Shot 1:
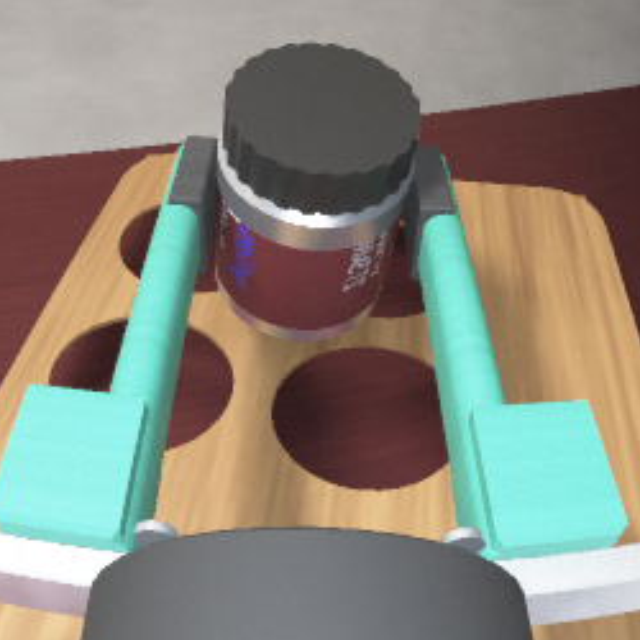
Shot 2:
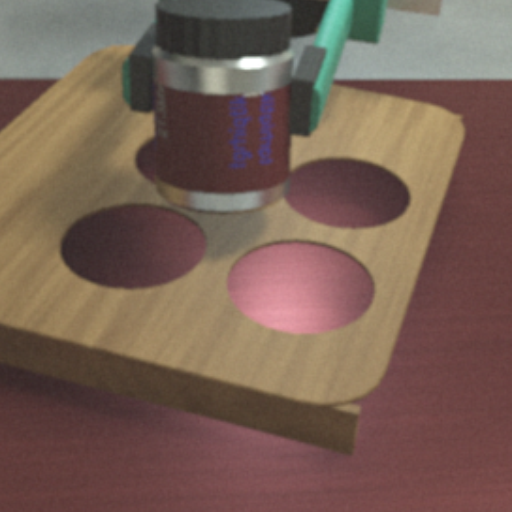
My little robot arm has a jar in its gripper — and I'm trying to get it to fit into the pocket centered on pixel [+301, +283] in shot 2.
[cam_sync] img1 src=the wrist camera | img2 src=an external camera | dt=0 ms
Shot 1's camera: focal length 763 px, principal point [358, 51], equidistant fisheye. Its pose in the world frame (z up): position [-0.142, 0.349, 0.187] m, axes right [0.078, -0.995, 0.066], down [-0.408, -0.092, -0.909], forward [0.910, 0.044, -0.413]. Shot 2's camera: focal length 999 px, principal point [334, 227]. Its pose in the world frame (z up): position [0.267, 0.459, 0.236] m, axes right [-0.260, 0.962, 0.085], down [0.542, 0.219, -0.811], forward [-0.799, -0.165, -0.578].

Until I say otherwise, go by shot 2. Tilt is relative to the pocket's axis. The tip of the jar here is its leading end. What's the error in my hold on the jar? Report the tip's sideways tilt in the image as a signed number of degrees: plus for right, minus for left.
1.9°

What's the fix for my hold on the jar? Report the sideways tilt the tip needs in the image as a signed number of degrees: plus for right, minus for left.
-1.9°

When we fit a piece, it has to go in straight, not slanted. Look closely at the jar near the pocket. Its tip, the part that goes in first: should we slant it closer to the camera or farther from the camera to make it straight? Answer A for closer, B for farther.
B

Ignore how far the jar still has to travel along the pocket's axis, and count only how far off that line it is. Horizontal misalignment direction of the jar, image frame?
left

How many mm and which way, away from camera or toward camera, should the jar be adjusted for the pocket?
31.0 mm toward the camera.
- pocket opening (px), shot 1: [195, 241]
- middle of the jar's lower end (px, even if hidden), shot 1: [298, 274]
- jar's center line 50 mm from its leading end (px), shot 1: [318, 138]
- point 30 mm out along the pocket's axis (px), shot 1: [190, 157]
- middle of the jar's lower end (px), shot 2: [223, 191]
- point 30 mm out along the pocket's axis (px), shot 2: [308, 203]
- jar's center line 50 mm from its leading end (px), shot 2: [223, 39]
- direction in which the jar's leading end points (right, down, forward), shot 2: [-0.04, 0.92, 0.38]
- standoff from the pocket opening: 11.9 mm
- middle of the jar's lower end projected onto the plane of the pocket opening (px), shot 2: [222, 221]
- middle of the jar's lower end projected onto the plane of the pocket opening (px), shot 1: [297, 306]

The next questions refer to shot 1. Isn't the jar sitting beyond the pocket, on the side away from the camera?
No

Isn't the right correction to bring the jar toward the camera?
No
